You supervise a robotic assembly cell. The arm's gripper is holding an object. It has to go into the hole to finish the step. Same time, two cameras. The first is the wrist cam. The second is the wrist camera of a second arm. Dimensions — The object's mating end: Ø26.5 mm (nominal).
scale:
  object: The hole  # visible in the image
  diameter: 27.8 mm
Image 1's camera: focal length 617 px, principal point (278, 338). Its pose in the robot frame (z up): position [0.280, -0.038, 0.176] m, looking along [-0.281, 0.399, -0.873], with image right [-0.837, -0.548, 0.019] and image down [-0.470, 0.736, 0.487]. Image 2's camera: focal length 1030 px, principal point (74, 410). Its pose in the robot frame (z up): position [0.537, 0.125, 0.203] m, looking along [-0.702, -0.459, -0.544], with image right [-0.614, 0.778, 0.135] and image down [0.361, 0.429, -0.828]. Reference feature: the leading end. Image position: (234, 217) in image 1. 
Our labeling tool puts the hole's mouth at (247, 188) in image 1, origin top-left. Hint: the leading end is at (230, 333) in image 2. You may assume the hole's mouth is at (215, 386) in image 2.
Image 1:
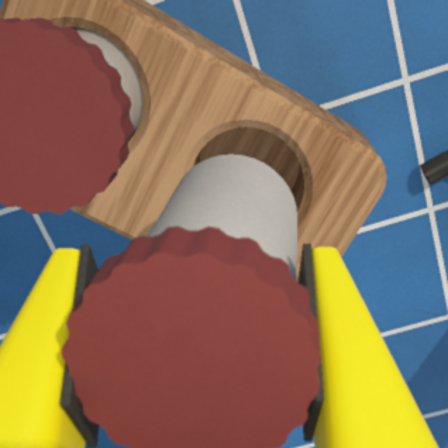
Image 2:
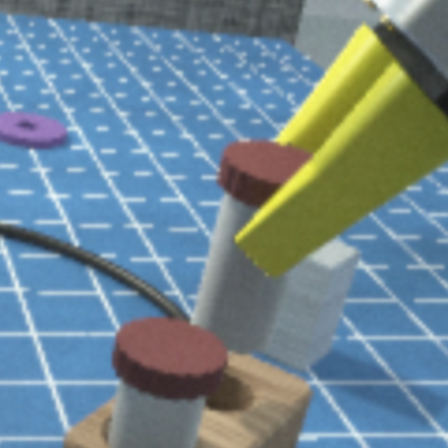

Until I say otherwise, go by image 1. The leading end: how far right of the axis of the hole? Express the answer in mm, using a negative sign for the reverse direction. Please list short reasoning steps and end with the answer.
Leading end at (234, 217), hole at (247, 188)
Gap along the axis ≈ 21.6 mm
Pushed straight in, it lands at (238, 188)
Its miss has a component of 8.9 px left
Scale that way ≈ 4.17 px/mm
Offset = 8.9 / 4.17 = 2.1 mm
Answer: -2.1
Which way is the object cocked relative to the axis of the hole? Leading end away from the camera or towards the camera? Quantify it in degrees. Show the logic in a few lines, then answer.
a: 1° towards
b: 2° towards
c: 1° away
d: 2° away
If it were straight, the object would be seen about 18° from end-on
It's seen about 20° from end-on
Its rear end leans 20 - 18 = 2° away from the camera, so its leading end points towards the camera
Answer: b
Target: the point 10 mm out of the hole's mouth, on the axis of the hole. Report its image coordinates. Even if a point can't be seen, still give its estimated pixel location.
(246, 200)
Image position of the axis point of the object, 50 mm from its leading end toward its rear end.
(201, 336)
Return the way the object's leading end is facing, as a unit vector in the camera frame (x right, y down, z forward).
[0.03, -0.51, 0.86]
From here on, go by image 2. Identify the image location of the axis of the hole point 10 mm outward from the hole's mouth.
(222, 360)
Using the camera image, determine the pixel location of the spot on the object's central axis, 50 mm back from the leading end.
(271, 190)
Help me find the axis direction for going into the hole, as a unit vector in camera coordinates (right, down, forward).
[-0.14, 0.83, 0.54]
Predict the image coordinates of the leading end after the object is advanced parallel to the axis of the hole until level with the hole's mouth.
(216, 389)
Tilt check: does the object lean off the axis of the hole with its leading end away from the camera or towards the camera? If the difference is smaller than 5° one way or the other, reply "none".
none
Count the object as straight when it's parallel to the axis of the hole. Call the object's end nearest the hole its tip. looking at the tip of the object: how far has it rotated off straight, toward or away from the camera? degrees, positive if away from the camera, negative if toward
+3°
